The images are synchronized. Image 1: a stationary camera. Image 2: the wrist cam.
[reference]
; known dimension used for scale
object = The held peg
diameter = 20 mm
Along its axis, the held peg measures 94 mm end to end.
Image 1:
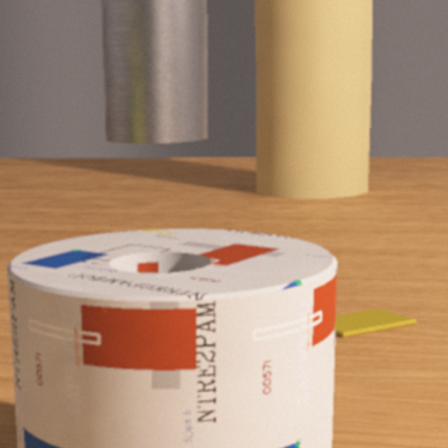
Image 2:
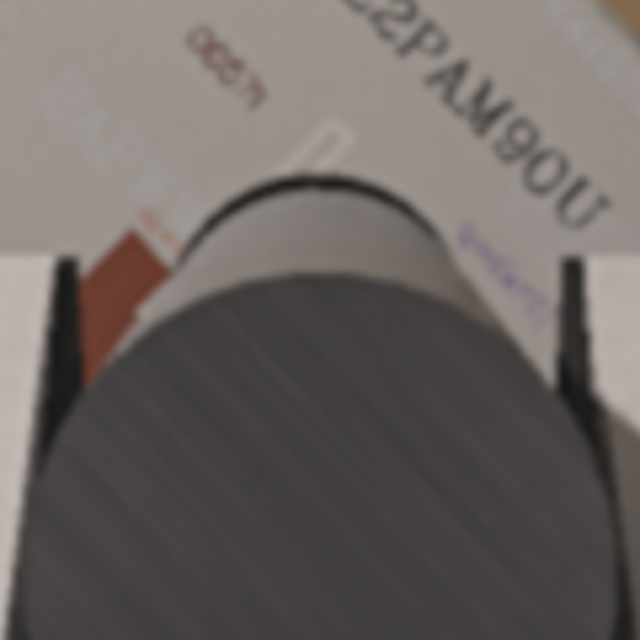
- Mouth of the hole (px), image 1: [160, 262]
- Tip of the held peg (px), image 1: [156, 138]
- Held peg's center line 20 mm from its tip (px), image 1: [154, 32]
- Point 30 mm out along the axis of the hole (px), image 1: [157, 111]
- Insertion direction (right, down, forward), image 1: [0.03, 0.96, 0.28]
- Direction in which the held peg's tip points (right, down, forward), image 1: [0.03, 0.96, 0.28]
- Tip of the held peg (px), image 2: [320, 359]
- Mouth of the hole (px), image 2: [317, 330]
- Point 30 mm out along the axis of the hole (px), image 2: [316, 365]
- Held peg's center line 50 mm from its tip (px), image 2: [320, 443]
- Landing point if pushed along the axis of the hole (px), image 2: [320, 331]
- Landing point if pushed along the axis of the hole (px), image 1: [159, 262]
